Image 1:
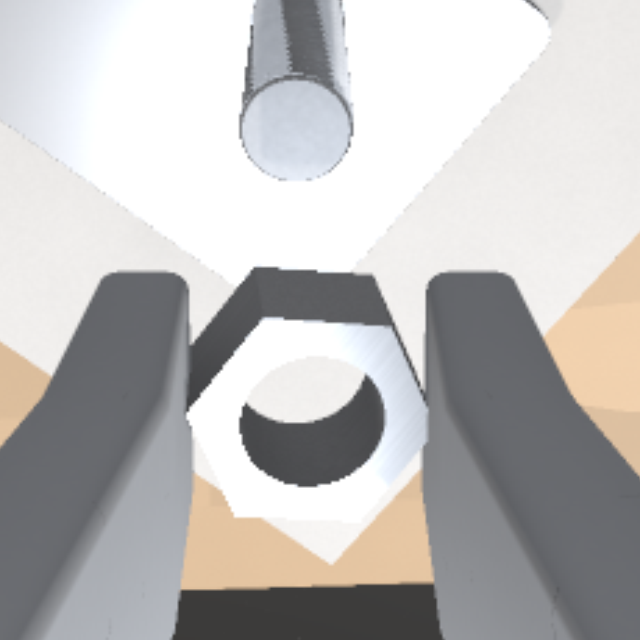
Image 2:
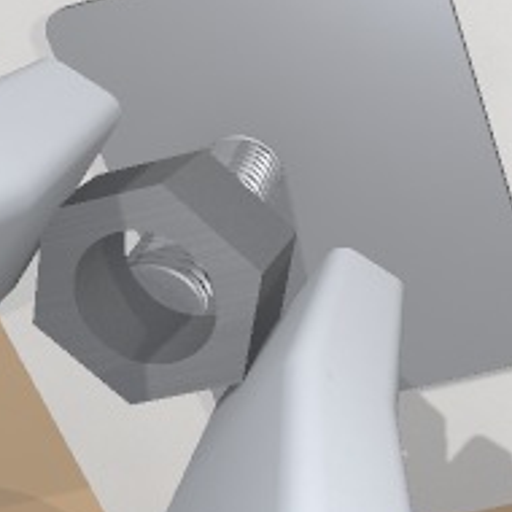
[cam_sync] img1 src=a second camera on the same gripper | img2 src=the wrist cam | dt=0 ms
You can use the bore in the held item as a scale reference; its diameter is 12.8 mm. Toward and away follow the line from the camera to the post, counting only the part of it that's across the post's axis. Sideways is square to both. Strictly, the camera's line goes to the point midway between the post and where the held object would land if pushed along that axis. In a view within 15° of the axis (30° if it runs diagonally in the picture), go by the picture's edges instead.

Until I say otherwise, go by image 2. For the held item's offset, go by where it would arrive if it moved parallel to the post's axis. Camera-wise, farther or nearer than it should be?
Nearer

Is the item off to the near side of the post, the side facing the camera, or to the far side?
near

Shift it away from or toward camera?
Away

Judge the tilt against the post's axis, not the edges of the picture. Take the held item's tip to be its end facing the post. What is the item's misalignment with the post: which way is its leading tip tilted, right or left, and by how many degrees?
Right, 6.5 degrees
